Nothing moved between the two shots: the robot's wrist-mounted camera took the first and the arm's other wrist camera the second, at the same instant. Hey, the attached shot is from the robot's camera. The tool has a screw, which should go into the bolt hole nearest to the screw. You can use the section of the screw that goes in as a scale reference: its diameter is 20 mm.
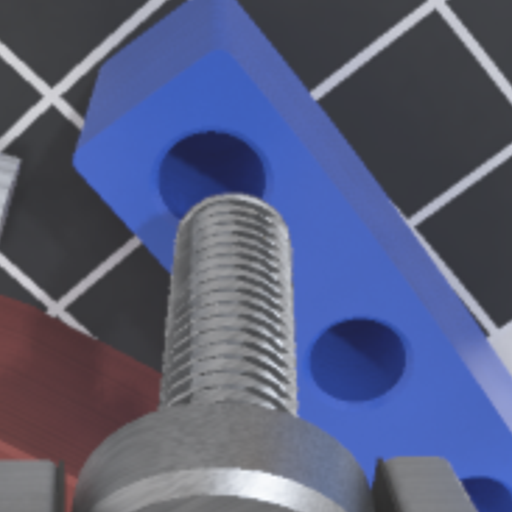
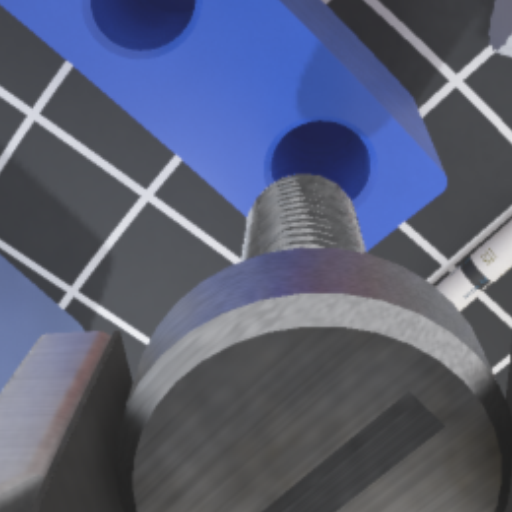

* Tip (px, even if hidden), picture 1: (233, 240)
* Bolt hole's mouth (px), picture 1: (211, 184)
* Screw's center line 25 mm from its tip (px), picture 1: (231, 325)
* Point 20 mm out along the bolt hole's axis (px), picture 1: (212, 226)
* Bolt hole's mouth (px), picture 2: (320, 169)
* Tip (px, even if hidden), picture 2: (302, 224)
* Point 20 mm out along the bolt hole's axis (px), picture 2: (322, 207)
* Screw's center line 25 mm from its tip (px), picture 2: (305, 275)
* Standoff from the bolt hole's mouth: 26.2 mm
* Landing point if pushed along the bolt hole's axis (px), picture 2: (303, 172)
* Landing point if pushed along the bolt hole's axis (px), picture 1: (230, 183)
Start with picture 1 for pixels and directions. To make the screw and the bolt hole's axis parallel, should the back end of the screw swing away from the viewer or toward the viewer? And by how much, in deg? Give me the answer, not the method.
7 degrees toward
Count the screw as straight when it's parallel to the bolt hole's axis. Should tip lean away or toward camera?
away
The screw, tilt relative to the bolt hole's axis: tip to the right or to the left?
Right
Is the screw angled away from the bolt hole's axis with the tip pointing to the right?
Yes
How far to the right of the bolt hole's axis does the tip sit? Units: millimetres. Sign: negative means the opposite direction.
3.6
